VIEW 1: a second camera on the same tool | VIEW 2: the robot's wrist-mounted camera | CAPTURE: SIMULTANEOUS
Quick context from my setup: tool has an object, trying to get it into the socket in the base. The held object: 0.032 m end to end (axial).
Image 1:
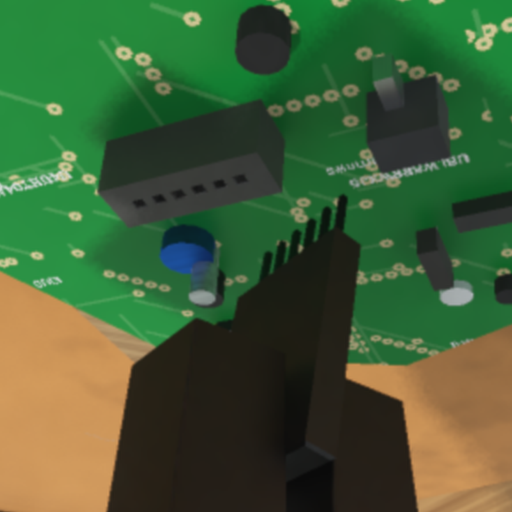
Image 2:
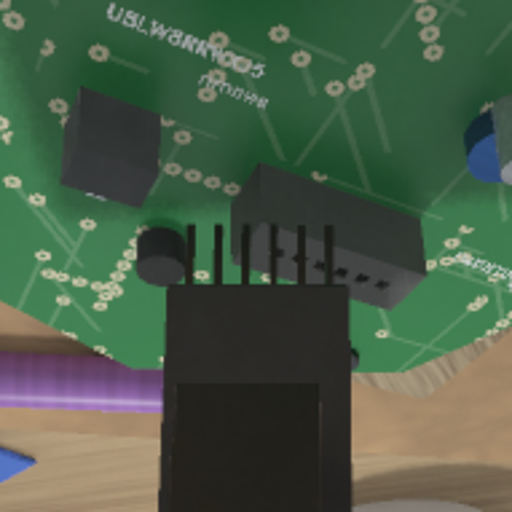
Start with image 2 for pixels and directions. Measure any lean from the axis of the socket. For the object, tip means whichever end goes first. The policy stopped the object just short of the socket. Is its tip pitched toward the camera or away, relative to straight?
Its tip is pitched toward the camera.
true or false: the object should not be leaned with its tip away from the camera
false
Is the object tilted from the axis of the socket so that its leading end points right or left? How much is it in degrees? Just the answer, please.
Right, 3°
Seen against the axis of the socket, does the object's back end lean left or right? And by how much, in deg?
Left, 3°
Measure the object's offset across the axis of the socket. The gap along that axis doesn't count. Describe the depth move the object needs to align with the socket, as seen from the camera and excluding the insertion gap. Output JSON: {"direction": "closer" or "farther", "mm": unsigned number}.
{"direction": "farther", "mm": 11}
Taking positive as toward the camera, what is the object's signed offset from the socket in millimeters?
+11 mm
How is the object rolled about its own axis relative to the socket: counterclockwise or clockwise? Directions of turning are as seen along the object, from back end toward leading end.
Counterclockwise
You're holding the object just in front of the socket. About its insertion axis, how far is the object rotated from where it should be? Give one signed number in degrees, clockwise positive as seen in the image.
-29°
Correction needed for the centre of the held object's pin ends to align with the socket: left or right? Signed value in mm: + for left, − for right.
-7
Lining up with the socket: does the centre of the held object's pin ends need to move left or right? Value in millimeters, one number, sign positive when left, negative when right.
-7
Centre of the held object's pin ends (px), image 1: (304, 226)
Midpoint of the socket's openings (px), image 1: (188, 192)
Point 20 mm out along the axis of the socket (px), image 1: (170, 347)
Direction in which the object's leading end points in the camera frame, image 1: [0.14, -0.79, 0.60]
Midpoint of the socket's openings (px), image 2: (331, 270)
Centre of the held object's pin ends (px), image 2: (260, 226)
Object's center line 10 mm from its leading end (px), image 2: (258, 326)
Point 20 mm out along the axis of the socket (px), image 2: (343, 440)
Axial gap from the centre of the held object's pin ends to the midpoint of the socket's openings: 3 mm
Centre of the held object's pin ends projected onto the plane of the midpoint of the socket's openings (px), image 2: (259, 199)
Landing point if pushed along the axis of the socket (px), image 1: (305, 204)
